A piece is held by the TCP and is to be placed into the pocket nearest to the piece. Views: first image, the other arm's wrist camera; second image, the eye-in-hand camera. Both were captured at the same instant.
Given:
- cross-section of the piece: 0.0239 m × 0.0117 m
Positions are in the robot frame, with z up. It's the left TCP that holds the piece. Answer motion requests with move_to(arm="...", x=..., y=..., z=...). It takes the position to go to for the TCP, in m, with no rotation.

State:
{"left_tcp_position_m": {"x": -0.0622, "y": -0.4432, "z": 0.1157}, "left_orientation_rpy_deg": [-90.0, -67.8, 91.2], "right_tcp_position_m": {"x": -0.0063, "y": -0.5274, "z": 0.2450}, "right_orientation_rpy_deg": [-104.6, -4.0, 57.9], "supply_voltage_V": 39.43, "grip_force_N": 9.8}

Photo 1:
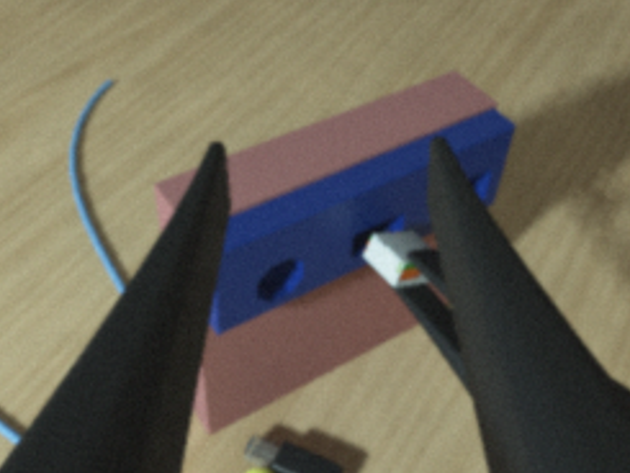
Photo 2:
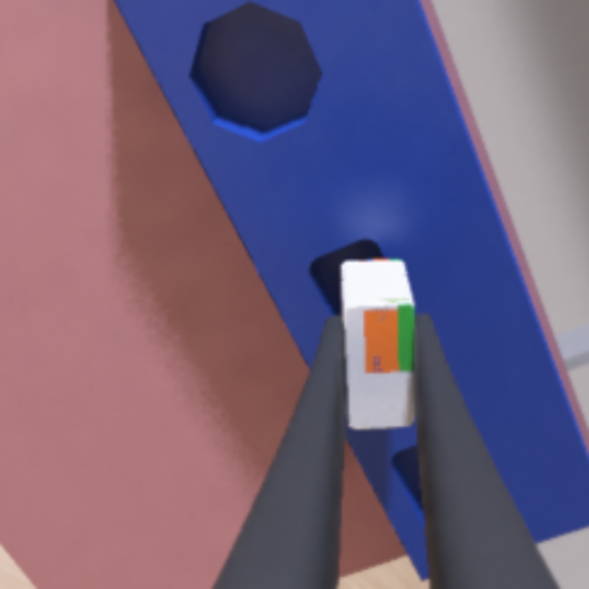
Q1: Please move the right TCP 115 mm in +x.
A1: move_to(arm="right", x=0.1087, y=-0.5274, z=0.2450)

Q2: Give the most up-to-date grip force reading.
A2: 9.8 N
